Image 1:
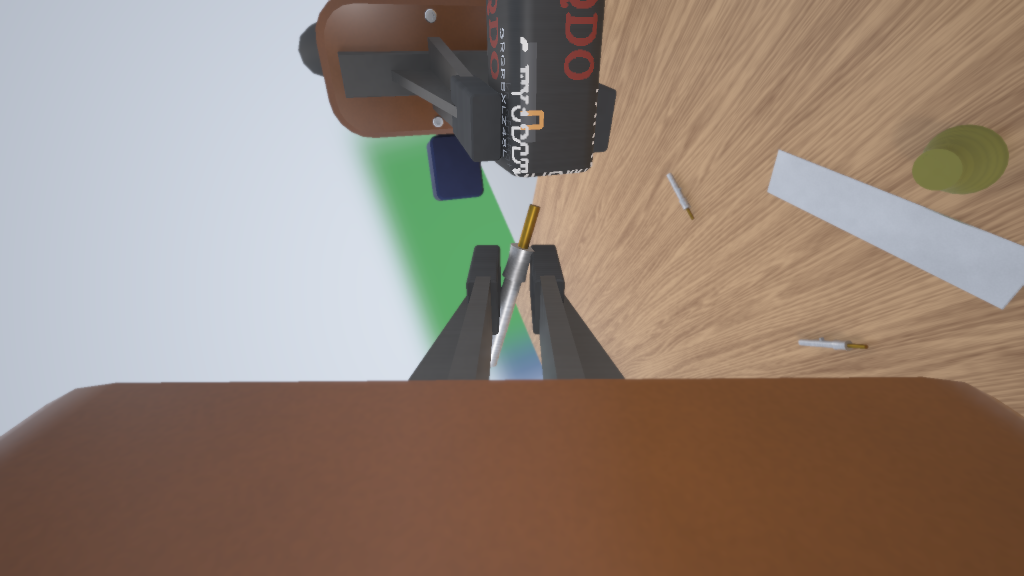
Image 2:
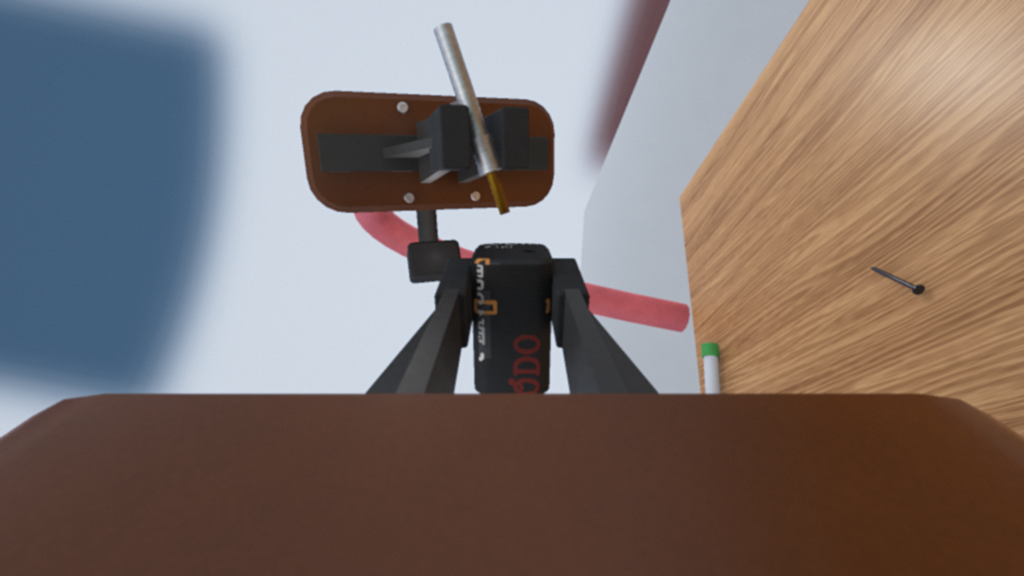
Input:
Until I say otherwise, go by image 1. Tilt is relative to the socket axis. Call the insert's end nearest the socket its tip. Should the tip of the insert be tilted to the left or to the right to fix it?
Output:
The tip should be tilted to the left.
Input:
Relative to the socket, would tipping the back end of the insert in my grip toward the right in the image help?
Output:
Yes
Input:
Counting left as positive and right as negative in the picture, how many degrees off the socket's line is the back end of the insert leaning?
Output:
16°
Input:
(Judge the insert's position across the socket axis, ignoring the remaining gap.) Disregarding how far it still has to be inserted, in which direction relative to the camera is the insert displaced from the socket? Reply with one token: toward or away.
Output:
toward
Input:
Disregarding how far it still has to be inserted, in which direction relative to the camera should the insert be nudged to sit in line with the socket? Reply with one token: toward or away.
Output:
away
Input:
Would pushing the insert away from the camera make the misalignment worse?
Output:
No
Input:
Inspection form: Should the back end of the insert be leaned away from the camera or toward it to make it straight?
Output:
The back end should be leaned 11° away from the camera.
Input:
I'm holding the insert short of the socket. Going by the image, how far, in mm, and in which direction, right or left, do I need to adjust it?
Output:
6.2 mm, right
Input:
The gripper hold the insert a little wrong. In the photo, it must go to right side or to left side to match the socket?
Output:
Right side
